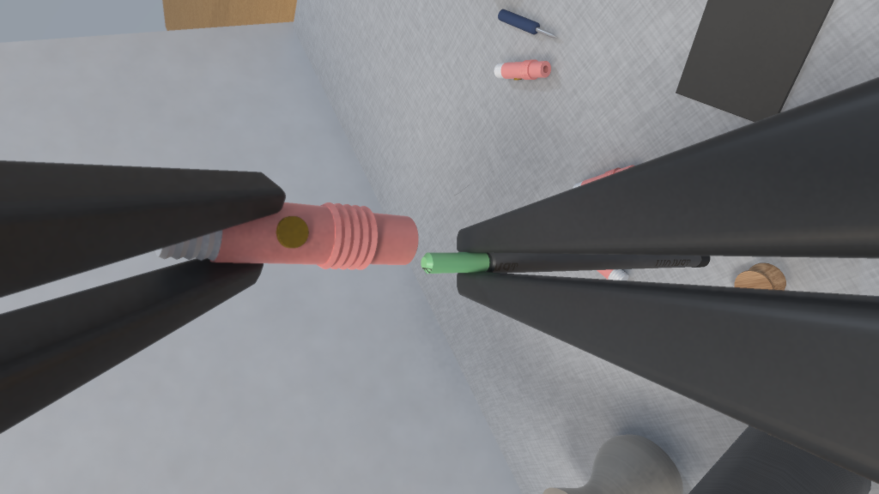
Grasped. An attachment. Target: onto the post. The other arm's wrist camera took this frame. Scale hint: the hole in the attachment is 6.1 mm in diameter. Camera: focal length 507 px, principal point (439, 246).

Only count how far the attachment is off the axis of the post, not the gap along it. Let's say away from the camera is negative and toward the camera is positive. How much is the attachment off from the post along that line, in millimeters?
-7 mm
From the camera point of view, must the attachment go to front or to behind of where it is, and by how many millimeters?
To front, 7 mm
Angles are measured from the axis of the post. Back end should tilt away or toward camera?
away
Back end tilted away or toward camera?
toward
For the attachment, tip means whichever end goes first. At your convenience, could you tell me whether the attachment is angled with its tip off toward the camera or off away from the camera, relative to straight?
Away
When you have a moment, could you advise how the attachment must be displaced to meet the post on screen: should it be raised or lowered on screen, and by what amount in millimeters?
Lowered, 6 mm
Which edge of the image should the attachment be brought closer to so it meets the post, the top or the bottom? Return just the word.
bottom
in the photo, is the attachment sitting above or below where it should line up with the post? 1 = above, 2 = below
1
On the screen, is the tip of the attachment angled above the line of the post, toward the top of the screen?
No
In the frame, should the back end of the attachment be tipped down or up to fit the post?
down
